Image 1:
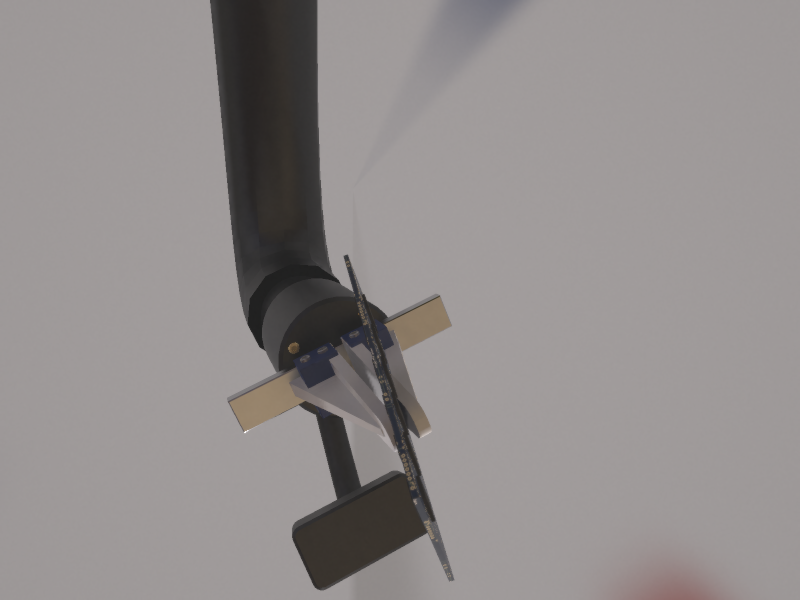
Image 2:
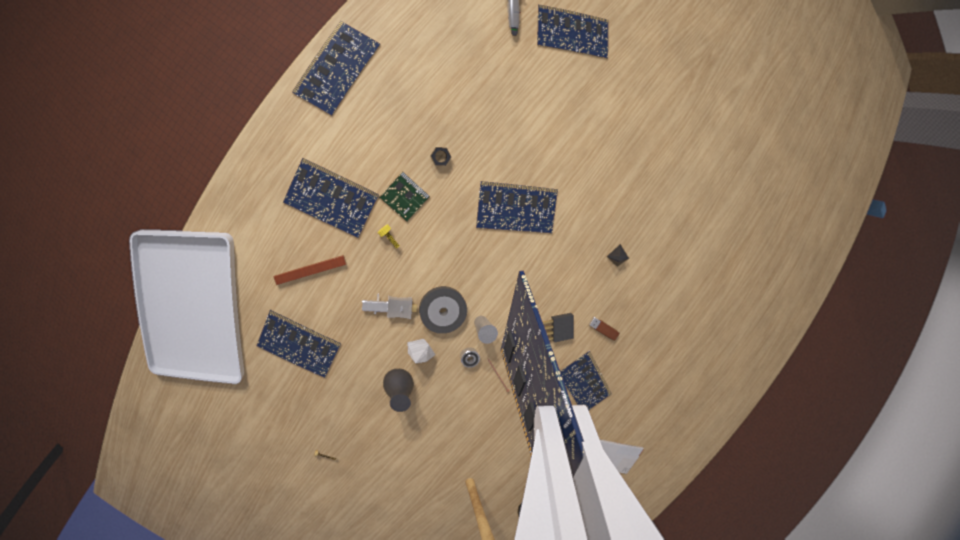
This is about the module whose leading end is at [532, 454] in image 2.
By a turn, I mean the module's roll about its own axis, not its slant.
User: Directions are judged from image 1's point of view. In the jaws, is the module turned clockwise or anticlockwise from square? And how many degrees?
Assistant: 14 deg clockwise
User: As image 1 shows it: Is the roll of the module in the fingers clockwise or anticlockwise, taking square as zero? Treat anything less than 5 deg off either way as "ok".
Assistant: clockwise
